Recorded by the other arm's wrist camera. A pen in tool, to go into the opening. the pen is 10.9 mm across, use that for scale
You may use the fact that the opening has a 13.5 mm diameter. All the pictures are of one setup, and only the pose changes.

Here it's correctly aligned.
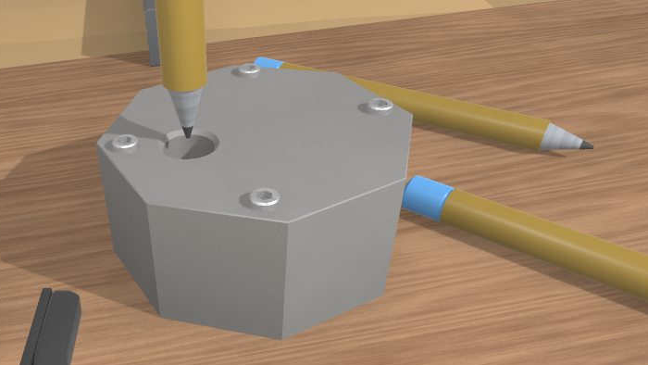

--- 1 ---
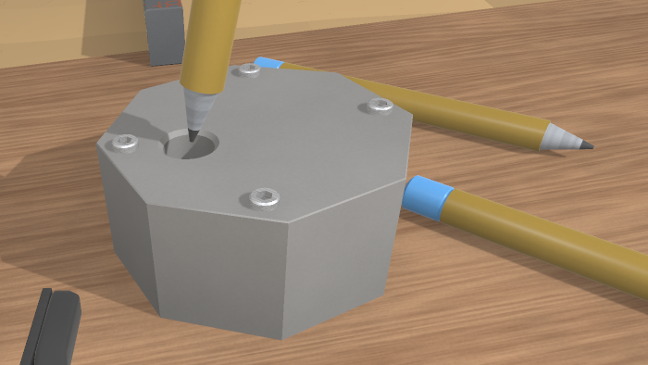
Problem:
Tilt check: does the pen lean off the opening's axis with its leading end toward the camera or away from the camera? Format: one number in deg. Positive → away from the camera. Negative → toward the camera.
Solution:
-3
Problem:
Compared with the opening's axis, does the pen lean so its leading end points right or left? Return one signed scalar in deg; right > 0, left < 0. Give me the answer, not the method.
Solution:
-13
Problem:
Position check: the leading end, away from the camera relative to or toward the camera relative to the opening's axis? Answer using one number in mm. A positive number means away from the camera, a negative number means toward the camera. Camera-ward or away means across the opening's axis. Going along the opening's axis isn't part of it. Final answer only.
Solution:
-1.6
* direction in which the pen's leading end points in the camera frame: [-0.16, 0.79, 0.60]

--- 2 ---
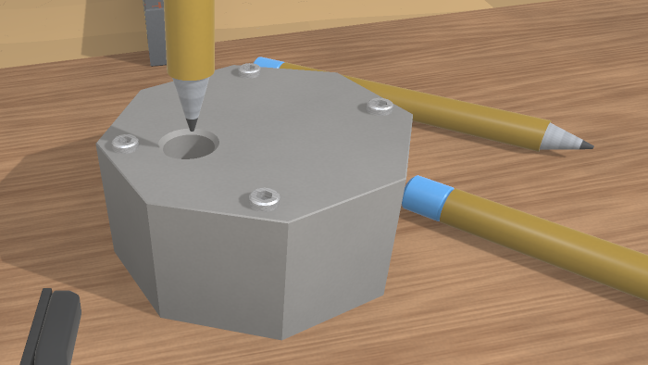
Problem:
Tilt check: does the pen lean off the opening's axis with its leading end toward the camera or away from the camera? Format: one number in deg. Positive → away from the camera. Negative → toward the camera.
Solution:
0
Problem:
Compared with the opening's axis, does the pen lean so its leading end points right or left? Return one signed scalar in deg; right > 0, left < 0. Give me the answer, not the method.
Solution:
-2
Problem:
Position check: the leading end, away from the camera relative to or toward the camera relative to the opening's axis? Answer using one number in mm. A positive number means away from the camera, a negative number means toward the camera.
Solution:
-5.9
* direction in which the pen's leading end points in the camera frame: [0.02, 0.77, 0.64]

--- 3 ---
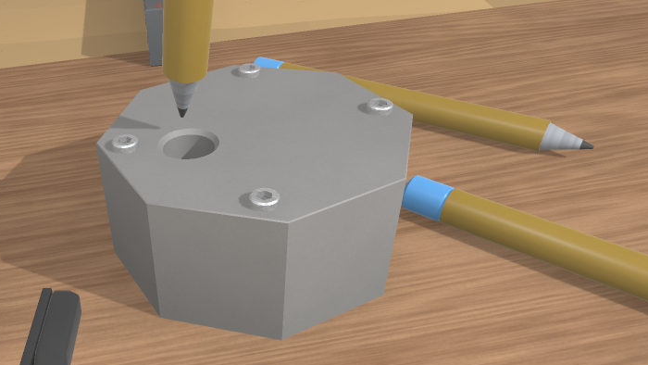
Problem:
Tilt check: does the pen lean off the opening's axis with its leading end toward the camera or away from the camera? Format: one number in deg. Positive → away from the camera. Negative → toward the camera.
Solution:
16
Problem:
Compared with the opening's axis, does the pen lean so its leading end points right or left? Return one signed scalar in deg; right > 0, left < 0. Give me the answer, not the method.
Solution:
-6
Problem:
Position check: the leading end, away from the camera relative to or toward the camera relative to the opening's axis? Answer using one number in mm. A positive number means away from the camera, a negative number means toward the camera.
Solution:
5.2
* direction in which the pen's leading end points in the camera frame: [-0.06, 0.56, 0.83]
